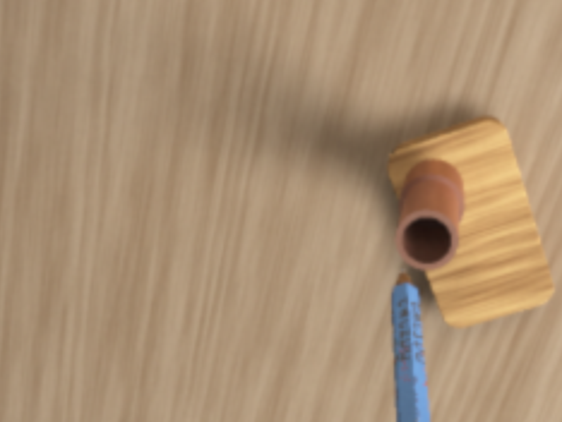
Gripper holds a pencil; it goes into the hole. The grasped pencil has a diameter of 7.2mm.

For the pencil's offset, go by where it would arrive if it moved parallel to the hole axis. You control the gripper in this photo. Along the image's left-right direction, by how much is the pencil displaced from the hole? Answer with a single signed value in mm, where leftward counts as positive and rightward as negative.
+5.4 mm

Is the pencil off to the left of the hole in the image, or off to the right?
It's off to the left.

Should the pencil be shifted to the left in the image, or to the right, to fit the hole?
It should be shifted to the right.

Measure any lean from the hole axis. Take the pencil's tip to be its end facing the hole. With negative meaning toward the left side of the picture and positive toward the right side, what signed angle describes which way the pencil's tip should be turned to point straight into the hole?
+8°

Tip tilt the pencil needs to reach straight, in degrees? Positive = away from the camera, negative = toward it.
+13°
